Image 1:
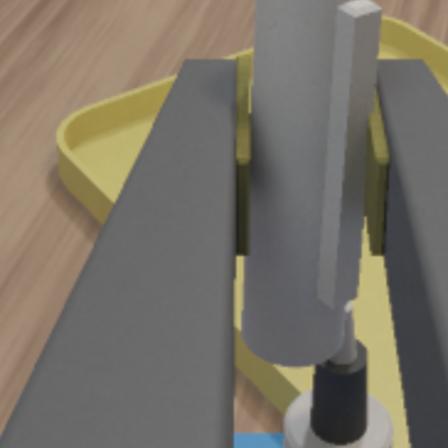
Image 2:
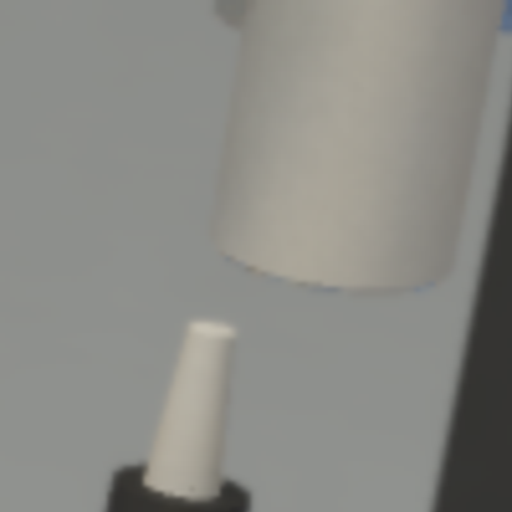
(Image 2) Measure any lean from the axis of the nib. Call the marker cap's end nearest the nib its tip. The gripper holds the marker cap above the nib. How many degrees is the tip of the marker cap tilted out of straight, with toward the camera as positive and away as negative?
-4°
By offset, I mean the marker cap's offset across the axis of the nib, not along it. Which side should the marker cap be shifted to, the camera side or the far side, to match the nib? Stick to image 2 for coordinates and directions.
The camera side, 8.2 mm.
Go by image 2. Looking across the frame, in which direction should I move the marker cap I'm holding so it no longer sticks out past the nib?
To the left.
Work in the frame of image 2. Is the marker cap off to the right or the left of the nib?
It's off to the right.
